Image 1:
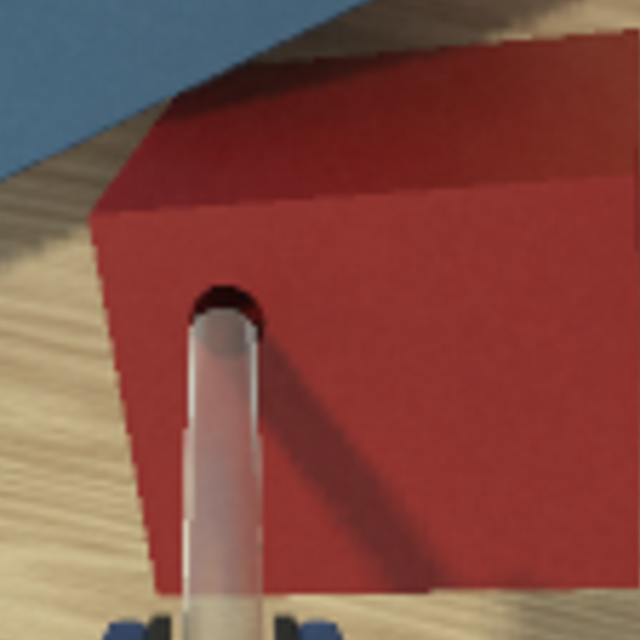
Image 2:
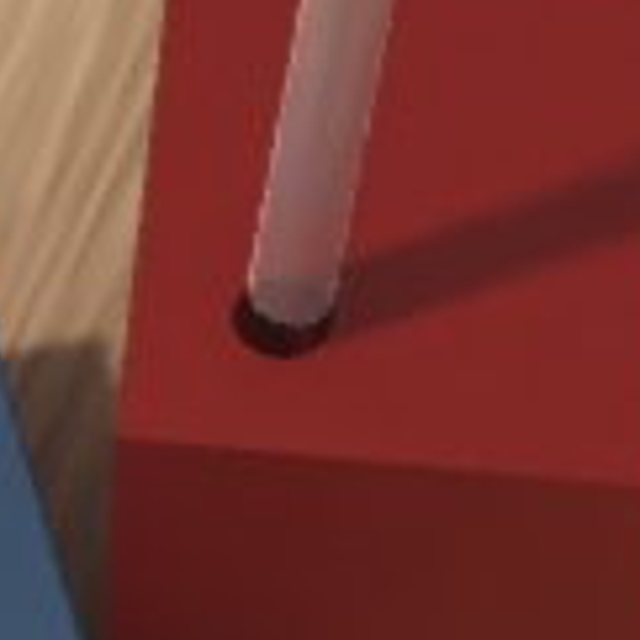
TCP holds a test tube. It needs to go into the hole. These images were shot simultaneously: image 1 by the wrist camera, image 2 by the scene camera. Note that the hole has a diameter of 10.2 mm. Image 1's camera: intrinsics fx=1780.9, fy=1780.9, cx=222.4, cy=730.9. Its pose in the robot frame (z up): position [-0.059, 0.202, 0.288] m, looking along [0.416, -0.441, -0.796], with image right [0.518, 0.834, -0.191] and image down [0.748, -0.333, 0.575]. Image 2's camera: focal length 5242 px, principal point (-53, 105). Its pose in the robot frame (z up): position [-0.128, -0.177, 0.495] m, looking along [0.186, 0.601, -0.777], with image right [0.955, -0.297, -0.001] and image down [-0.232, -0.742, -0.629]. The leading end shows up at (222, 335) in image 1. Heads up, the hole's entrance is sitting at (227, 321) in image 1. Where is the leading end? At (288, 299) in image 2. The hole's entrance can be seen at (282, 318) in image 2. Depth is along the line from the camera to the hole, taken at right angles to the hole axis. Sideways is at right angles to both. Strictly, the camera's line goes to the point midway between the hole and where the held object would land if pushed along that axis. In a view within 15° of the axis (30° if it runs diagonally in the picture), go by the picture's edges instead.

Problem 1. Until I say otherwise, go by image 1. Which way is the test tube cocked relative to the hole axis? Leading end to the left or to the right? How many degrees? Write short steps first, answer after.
Leading end at (222, 335)
50 mm back along its center line: (222, 542)
If it were straight, that would be at (135, 516)
The difference has a component of 89.9 px to the right
At about 9.14 px/mm, that's 89.9 / 9.14 = 9.8 mm
Its tail end leans asin(9.8 / 50) = 11° that way, so its leading end points to the left
Final answer: left, 11 deg
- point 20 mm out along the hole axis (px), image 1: (196, 384)
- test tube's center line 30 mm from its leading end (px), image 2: (332, 75)
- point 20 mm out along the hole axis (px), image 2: (292, 197)
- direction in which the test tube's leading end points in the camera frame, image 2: [-0.10, 0.75, 0.65]
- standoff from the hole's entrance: 3.4 mm
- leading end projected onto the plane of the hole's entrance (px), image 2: (287, 318)
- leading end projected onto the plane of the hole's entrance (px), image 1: (227, 325)
